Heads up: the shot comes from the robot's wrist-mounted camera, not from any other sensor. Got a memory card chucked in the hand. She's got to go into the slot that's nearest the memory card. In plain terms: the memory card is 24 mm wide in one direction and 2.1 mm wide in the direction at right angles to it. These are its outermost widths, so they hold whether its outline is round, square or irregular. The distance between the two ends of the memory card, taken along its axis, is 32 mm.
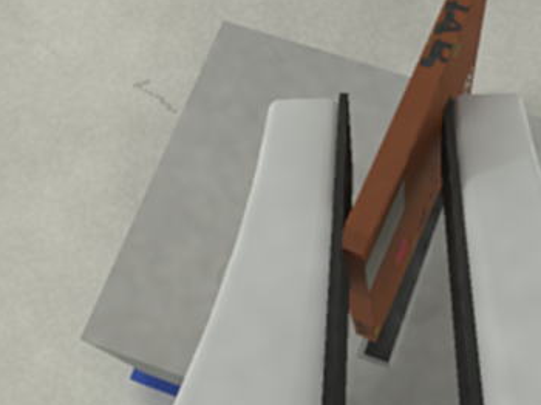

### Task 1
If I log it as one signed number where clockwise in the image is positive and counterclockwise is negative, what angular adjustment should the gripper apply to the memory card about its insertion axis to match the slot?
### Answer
-3°
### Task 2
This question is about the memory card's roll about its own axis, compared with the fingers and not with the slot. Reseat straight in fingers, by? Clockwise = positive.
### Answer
-24°
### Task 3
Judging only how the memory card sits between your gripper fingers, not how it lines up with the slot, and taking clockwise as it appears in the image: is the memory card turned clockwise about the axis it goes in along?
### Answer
Yes
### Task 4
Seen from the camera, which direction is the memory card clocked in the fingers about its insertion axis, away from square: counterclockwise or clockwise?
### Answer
clockwise
